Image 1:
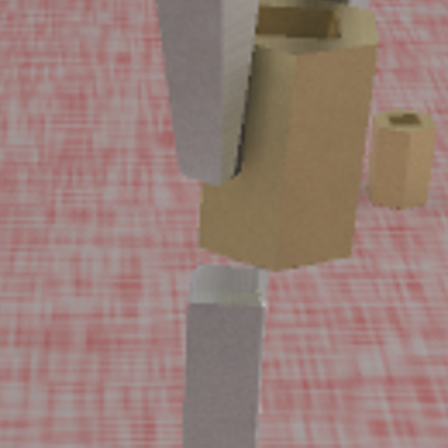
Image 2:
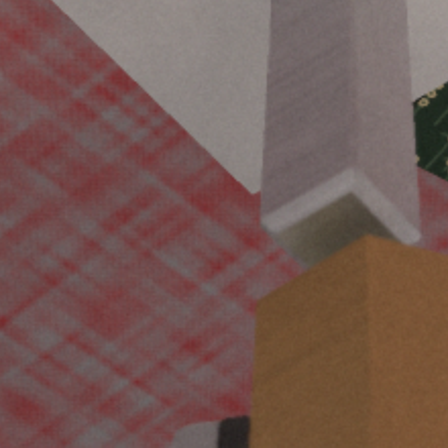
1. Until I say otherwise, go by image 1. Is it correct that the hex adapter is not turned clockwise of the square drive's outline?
Yes
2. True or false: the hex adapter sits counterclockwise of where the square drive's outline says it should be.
True.
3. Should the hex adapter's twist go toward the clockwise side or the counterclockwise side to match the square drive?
clockwise
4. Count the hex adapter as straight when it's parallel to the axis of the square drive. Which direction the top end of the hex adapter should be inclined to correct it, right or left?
It should be inclined to the left.
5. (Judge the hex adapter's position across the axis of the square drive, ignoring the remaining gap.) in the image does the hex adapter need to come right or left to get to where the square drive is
left
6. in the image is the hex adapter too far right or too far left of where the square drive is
too far right
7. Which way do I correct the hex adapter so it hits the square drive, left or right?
left
